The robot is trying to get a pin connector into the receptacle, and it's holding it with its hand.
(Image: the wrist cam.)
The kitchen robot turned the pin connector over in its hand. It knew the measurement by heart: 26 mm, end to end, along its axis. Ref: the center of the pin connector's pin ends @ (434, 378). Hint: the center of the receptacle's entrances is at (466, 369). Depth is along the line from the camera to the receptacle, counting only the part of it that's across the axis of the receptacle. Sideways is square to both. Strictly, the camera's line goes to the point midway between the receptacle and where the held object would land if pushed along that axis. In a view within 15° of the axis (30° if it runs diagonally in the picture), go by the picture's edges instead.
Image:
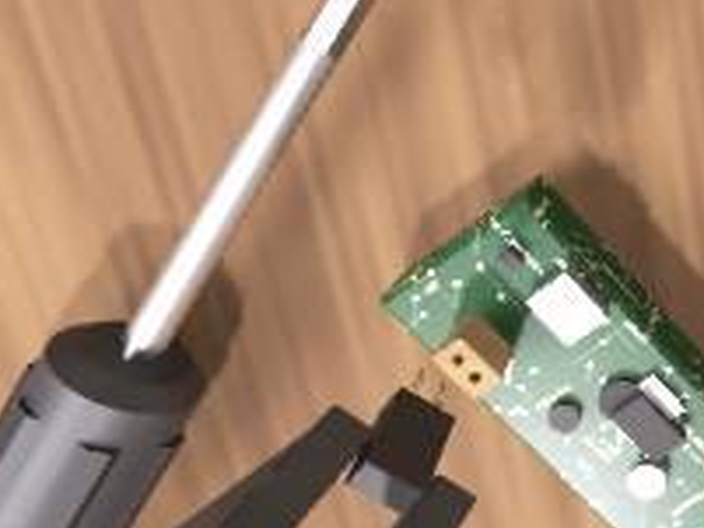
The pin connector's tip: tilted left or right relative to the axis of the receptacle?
Left
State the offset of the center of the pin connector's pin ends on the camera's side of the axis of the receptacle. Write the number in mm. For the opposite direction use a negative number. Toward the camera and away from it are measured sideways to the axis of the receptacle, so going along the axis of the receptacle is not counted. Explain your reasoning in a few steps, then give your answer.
Tip at (434, 378), receptacle at (466, 369)
Gap along the axis ≈ 7.9 mm
Pushed straight in, it lands at (450, 354)
Its miss has a component of 6.2 px towards the camera
Scale that way ≈ 6.21 px/mm
Offset = 6.2 / 6.21 = 1.0 mm
Answer: 1.0
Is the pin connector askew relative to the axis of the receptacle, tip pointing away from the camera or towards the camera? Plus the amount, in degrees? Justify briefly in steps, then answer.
Tip at (434, 378)
20 mm back along its center line: (397, 461)
If it were straight, that would be at (387, 452)
The difference has a component of 4.0 px away from the camera
At about 7.19 px/mm, that's 4.0 / 7.19 = 0.6 mm
Its tail end leans asin(0.6 / 20) = 2° that way, so its tip points towards the camera
Answer: 2 degrees towards
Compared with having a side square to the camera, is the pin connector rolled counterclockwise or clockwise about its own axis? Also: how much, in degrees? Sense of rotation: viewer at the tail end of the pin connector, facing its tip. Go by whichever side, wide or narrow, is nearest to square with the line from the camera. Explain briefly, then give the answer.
Across its tip, its midline runs from (418, 369) to (449, 387)
Square to the camera, that would run from (416, 372) to (452, 384)
So it's rolled about 15° clockwise
Answer: 15 degrees clockwise
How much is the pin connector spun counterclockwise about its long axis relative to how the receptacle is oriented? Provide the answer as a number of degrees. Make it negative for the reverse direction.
12
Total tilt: 5 degrees
